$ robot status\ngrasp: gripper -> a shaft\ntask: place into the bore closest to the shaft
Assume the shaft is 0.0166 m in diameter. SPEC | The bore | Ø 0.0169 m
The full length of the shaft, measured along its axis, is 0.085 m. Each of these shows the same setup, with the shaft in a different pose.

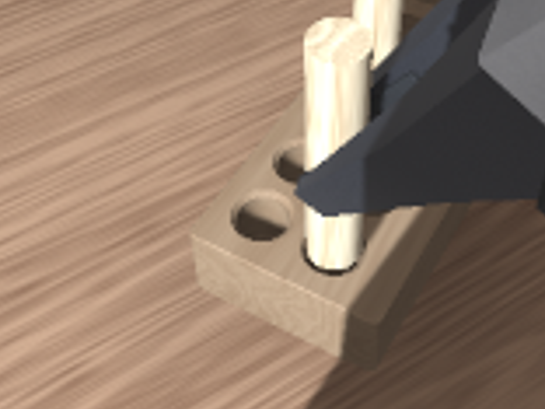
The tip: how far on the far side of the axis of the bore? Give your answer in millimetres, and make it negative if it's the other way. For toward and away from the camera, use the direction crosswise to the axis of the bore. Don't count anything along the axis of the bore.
0.0
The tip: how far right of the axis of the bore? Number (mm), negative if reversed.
0.0
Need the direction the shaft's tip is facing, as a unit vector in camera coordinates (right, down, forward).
[-0.02, 0.66, 0.75]

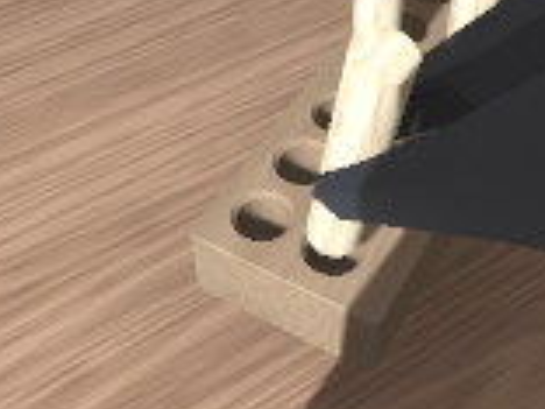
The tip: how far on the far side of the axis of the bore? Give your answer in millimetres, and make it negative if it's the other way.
+0.1
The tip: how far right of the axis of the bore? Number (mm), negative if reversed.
-0.1
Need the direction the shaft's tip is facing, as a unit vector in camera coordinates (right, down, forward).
[-0.14, 0.54, 0.83]
